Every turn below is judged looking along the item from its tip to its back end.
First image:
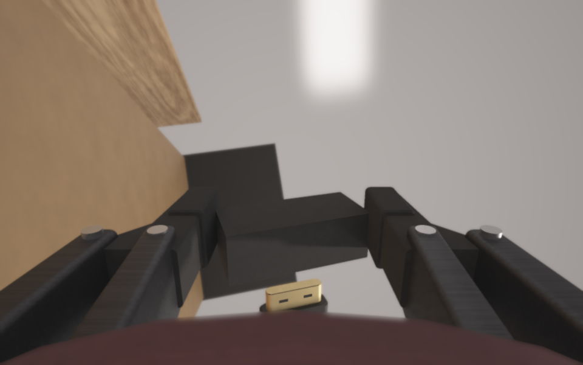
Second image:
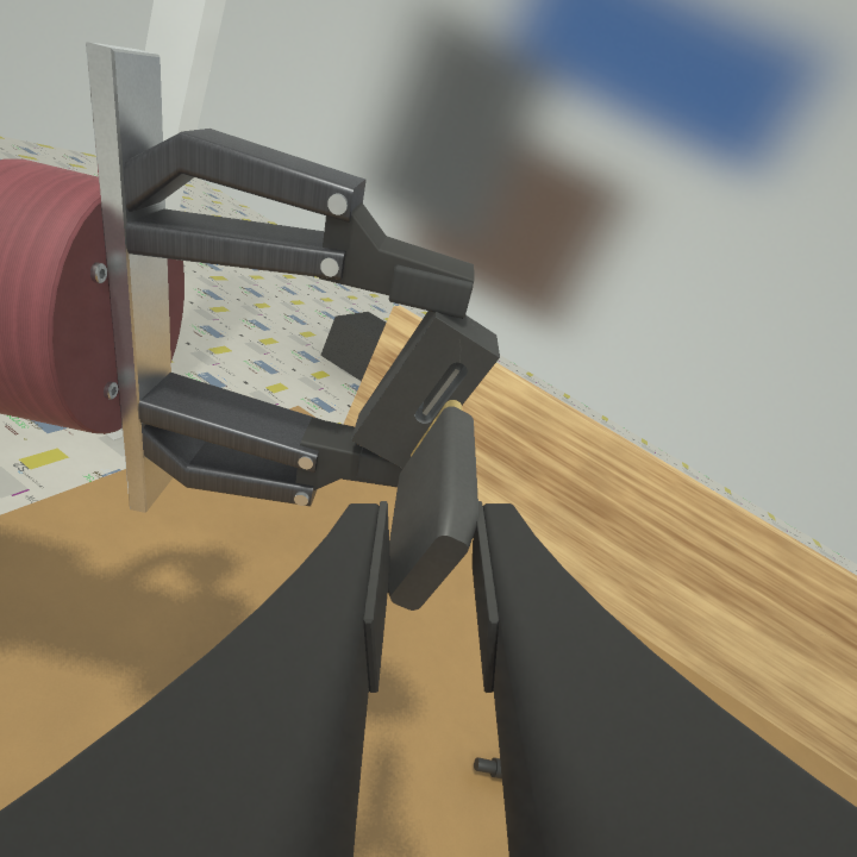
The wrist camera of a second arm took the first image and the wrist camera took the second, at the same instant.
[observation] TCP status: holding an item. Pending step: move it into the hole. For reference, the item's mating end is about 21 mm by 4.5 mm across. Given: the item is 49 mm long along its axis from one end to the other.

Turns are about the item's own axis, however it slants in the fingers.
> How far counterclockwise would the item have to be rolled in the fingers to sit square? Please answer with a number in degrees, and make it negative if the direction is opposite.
-30
